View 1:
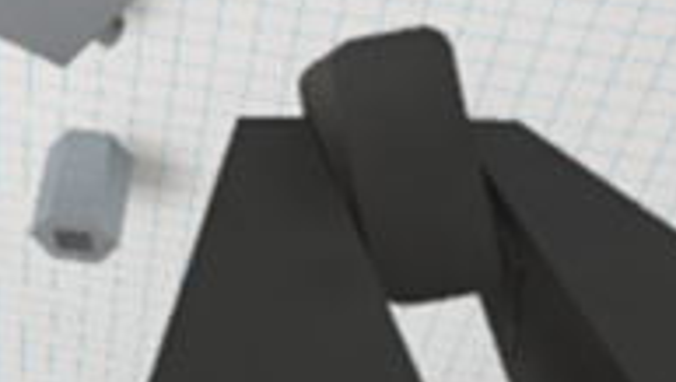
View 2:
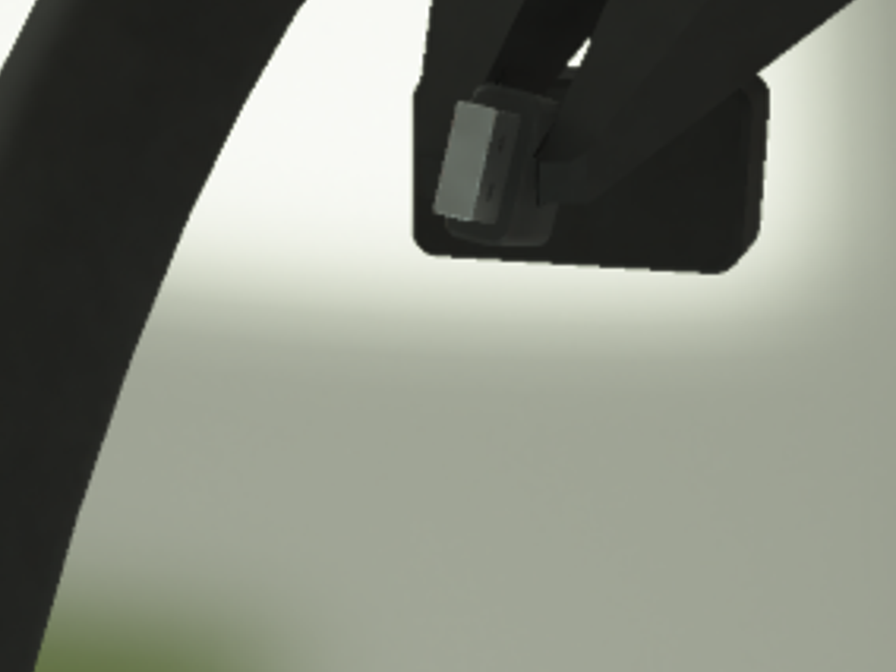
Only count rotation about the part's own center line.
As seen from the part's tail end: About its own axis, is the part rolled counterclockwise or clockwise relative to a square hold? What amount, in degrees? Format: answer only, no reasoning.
Counterclockwise, 11 deg
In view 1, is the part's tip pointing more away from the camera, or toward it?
Away
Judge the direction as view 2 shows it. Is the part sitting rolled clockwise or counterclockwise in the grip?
Clockwise
